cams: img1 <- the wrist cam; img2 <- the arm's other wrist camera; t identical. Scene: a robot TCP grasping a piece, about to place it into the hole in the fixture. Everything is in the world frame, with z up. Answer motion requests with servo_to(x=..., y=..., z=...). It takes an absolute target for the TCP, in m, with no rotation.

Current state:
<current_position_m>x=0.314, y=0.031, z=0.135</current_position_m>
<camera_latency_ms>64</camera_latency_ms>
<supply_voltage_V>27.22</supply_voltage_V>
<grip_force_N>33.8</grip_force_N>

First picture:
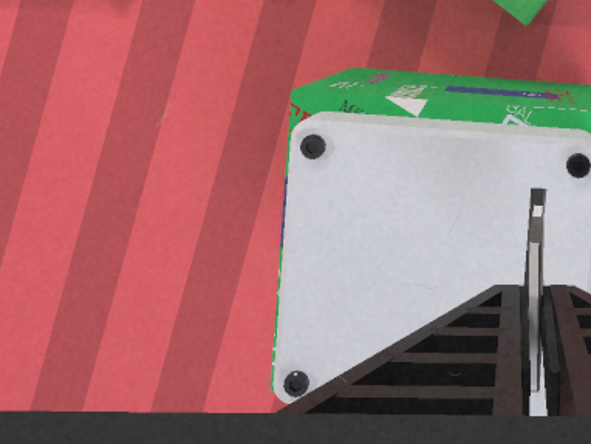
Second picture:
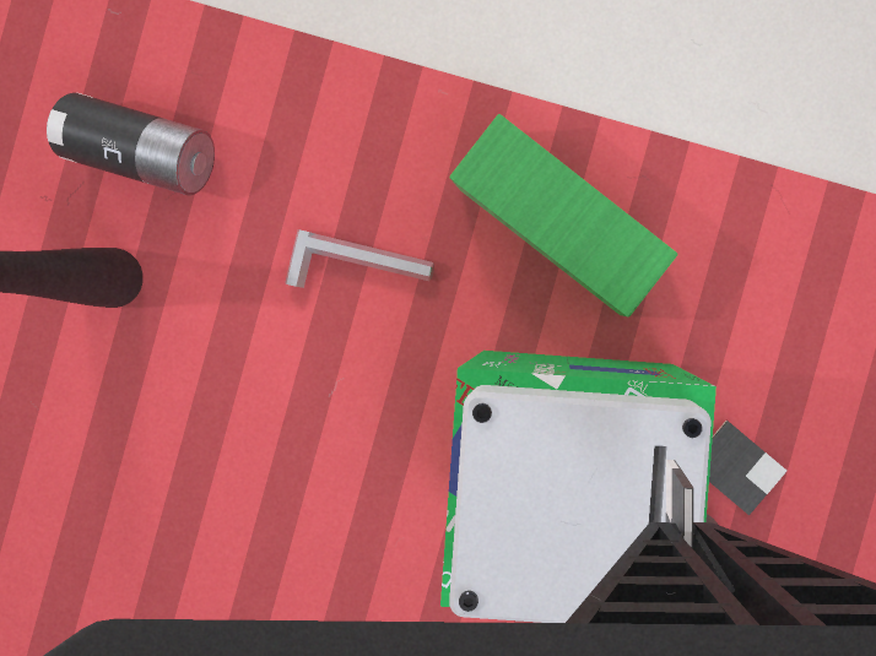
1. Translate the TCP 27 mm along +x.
servo_to(x=0.341, y=0.031, z=0.135)
